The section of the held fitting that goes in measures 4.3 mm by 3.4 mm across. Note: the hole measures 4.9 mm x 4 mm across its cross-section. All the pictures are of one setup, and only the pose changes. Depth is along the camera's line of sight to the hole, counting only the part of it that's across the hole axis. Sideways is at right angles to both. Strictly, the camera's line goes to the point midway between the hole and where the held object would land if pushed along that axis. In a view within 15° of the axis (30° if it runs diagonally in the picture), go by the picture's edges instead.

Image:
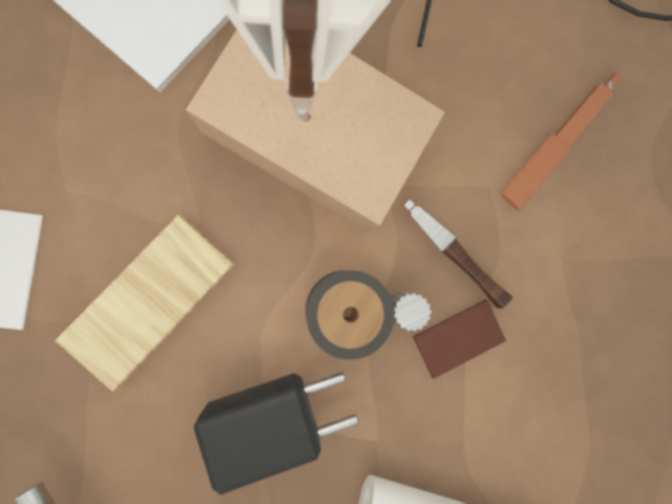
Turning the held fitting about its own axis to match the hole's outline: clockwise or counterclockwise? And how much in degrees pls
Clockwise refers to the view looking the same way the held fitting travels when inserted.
29° clockwise
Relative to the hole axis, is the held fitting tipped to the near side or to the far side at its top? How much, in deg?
2° to the near side
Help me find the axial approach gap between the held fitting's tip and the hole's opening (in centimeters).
0.9

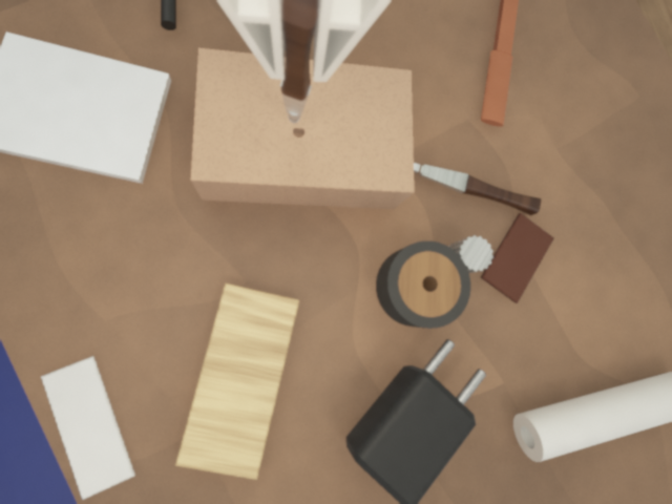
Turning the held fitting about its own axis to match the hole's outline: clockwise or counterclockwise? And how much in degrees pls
16° counterclockwise
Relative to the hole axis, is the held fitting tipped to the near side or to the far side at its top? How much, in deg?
7° to the near side
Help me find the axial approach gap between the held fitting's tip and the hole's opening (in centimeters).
1.1

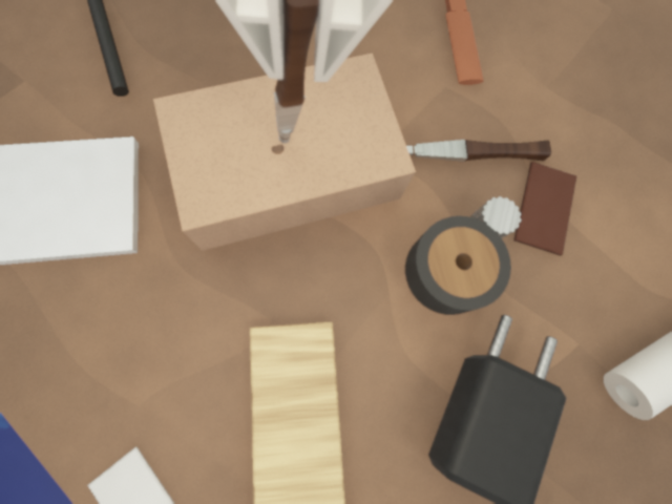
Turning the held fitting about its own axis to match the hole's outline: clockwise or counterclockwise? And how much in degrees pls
1° clockwise
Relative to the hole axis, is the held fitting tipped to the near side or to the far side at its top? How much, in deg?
2° to the near side
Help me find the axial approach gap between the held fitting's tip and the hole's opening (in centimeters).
0.3

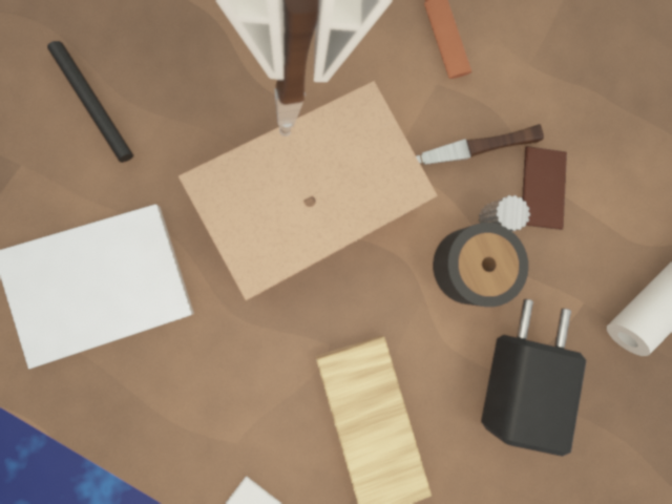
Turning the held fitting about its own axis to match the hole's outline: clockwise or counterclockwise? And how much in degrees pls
15° counterclockwise
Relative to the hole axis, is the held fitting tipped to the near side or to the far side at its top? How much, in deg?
5° to the far side
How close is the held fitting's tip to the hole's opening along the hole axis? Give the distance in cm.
Can't tell exactly from nearly end-on: roughly 0.4 to 2.2 cm. A look from the side would help.

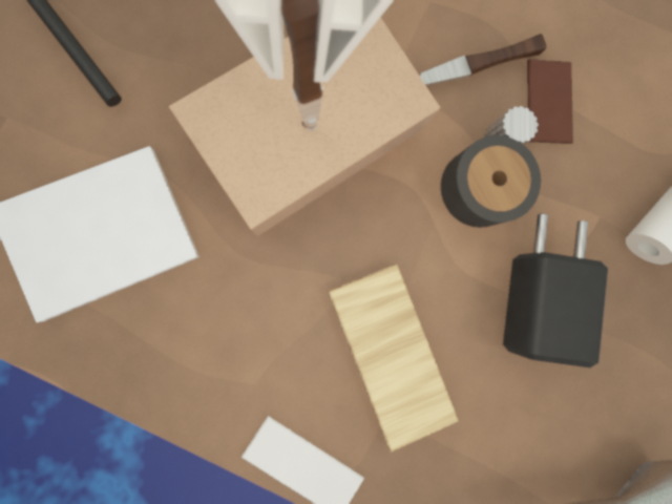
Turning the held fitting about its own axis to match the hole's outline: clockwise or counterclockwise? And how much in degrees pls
12° counterclockwise
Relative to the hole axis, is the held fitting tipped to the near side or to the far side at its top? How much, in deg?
2° to the far side
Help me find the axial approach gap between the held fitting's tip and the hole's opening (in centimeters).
0.3

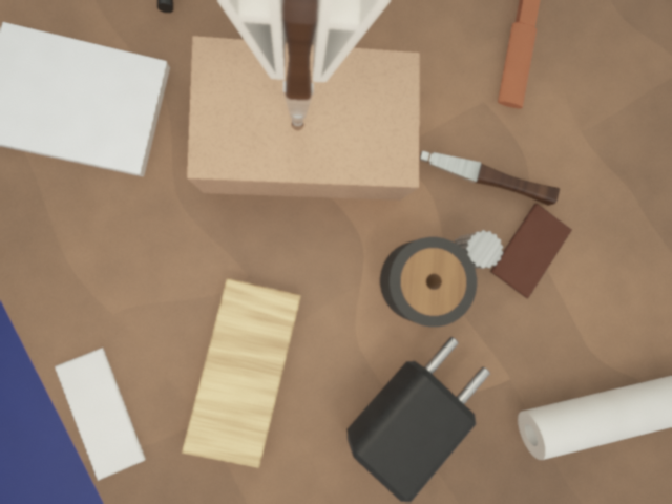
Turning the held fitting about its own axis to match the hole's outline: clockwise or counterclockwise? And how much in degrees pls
0°
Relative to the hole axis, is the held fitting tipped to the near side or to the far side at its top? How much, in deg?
0°
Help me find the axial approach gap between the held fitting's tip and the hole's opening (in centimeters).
0.4

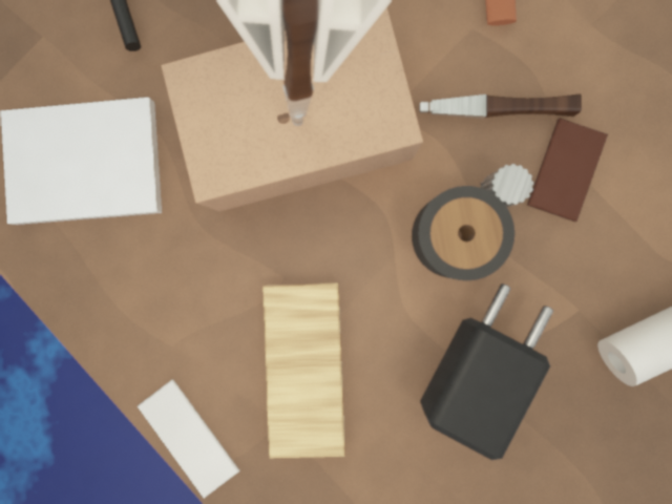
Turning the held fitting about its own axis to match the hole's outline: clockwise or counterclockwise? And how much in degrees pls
2° clockwise
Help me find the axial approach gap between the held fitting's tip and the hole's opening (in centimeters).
0.0

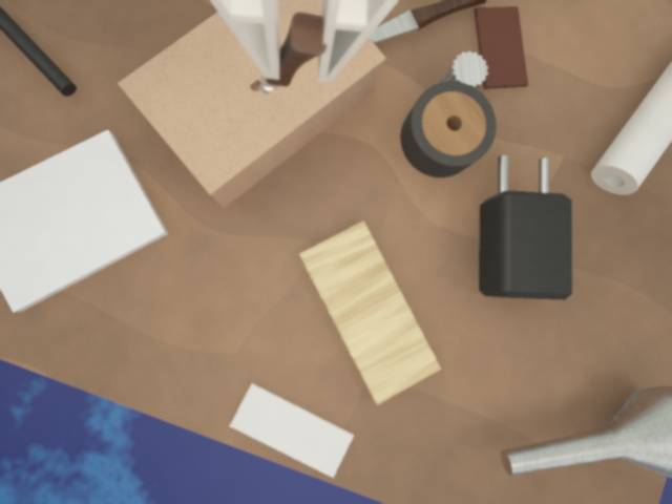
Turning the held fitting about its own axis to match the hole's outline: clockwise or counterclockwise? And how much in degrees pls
41° counterclockwise
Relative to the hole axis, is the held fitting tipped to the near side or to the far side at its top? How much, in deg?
18° to the near side
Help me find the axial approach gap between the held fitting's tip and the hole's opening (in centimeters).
0.8
